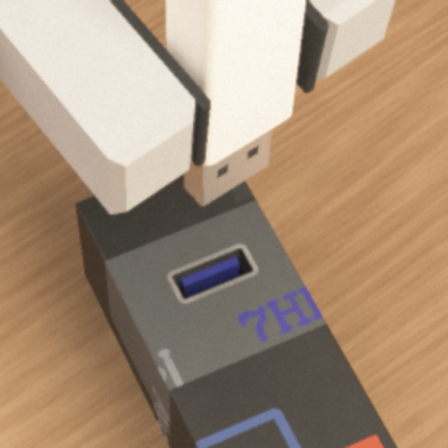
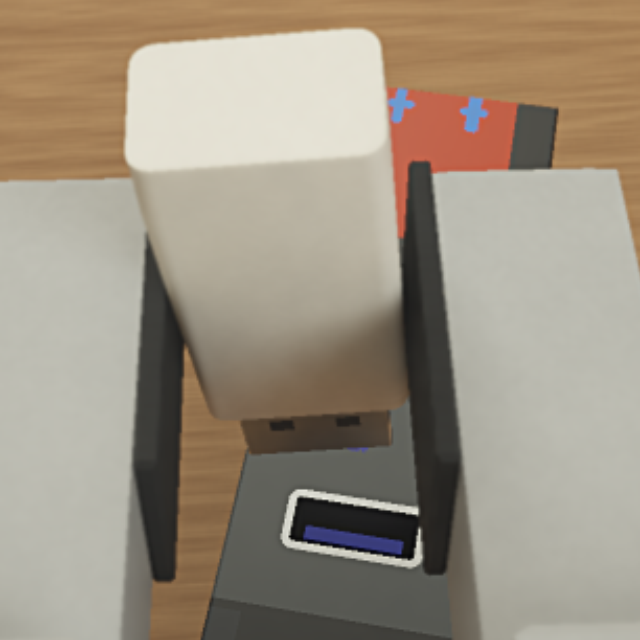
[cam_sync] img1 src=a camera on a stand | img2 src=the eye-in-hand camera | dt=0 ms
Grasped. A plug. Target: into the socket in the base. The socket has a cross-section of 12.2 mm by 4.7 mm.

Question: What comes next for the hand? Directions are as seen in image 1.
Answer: Tilt the plug's tail end 5 degrees toward the camera, pivoting on its lower end. Twist it 12 degrees clockwise, as seen from its tail end. Move the plug 1.2 mm left and 2.8 mm toward the camera. Then guide it straight in.
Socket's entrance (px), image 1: (212,273)
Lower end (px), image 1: (226,176)
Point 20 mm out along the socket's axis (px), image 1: (216,206)
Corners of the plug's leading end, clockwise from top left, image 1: (182,187), (249,146), (269,166), (202,207)
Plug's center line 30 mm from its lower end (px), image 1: (235,25)
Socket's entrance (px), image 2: (354,527)
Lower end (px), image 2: (319,426)
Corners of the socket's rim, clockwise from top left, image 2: (297,495), (420,515), (413,561), (288,540)
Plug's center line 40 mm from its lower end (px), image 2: (266,159)
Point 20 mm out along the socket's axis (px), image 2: (352,431)
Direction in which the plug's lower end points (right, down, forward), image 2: [0.08, 0.54, 0.84]
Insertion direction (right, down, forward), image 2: [0.03, 0.60, 0.80]
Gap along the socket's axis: 23.6 mm
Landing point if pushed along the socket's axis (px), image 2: (327,542)
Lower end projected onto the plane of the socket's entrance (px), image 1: (221,258)
